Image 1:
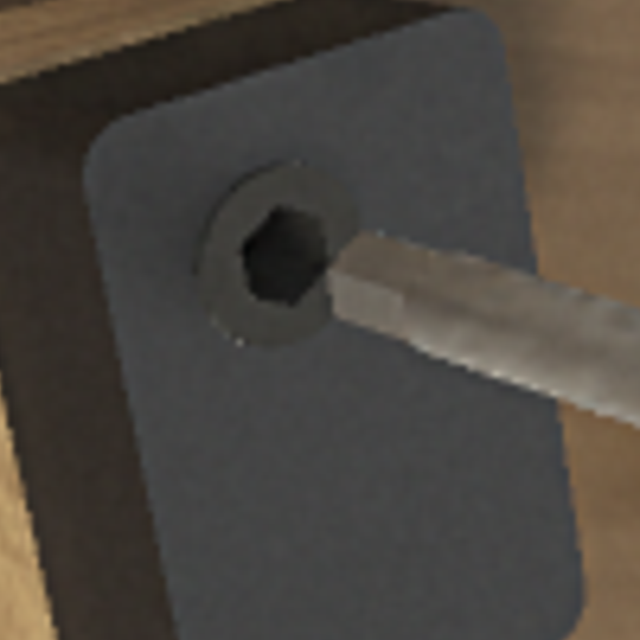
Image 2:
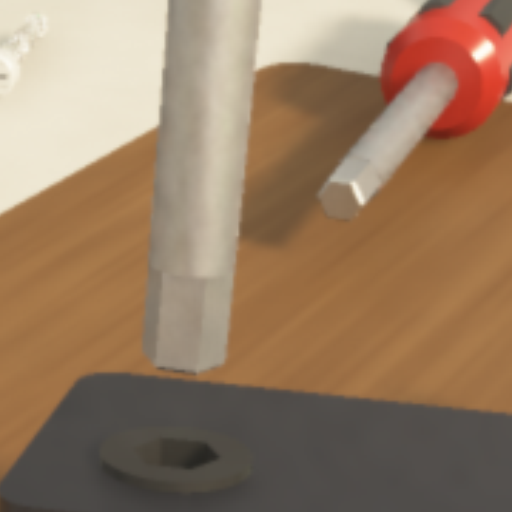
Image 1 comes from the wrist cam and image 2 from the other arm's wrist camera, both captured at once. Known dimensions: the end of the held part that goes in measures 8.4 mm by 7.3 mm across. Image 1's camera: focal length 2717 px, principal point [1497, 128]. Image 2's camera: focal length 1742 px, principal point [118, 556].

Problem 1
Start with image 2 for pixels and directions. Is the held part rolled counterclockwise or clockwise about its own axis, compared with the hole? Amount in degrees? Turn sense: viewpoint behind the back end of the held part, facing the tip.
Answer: 0°
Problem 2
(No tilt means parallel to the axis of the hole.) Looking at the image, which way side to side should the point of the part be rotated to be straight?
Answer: Right
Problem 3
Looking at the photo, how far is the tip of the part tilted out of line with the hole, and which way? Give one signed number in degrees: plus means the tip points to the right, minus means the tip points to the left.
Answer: -2°
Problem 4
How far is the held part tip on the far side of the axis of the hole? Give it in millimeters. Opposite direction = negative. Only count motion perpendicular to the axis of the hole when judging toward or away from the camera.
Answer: 0
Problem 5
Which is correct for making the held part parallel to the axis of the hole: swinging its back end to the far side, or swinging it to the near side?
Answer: Far side
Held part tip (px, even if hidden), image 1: [365, 276]
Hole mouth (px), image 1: [285, 256]
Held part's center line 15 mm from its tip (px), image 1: [488, 316]
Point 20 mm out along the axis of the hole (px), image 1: [450, 296]
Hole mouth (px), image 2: [176, 453]
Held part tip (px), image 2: [182, 361]
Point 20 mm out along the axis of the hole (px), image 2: [186, 259]
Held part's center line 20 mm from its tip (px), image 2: [200, 160]
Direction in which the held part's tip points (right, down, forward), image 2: [-0.07, 0.89, 0.46]
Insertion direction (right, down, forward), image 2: [-0.04, 0.91, 0.42]
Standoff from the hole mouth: 10 mm
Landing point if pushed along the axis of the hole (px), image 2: [177, 452]
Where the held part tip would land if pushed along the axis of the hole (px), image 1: [287, 257]
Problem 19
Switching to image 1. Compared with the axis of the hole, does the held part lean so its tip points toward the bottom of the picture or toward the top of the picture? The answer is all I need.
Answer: Up
